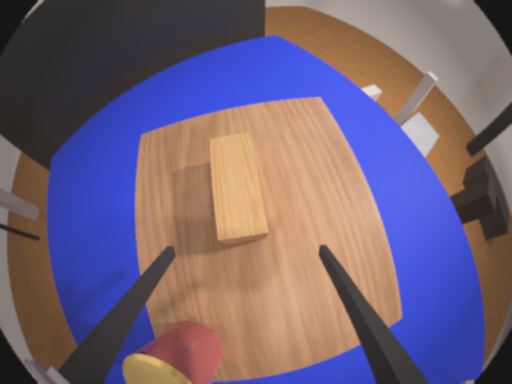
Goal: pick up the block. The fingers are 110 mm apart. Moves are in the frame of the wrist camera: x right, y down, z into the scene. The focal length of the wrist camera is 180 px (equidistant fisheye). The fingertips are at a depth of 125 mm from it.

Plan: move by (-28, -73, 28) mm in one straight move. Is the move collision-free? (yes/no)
yes

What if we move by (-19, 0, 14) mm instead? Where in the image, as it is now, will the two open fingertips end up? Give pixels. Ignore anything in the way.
(162, 243) and (291, 245)

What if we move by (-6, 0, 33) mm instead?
(183, 239) and (300, 238)

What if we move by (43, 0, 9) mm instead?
(230, 250) and (360, 241)

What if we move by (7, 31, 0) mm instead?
(187, 285) and (323, 284)

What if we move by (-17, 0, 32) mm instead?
(173, 238) and (289, 239)

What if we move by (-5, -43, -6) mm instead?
(162, 195) and (317, 191)

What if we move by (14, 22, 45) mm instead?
(207, 258) and (315, 255)

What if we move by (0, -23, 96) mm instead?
(206, 209) and (293, 207)
